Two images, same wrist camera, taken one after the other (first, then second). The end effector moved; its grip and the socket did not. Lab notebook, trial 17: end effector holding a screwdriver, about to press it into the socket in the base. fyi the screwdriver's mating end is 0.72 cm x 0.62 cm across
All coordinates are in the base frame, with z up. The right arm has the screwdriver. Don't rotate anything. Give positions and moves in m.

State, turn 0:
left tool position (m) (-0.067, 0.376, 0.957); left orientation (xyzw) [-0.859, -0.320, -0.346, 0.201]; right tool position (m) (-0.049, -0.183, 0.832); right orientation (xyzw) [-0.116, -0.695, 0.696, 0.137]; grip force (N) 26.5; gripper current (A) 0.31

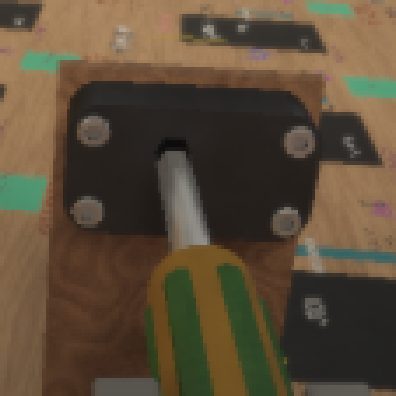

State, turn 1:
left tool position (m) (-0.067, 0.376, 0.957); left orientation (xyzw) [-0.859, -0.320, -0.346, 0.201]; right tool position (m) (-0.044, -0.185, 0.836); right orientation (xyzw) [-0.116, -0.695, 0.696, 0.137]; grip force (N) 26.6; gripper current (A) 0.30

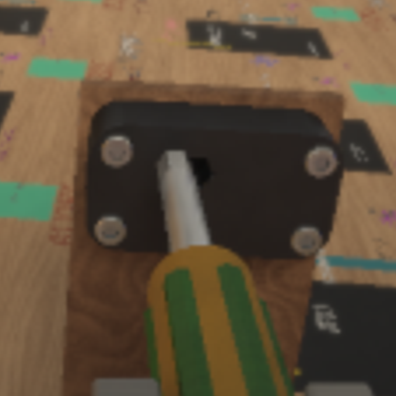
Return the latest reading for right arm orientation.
[-0.116, -0.695, 0.696, 0.137]
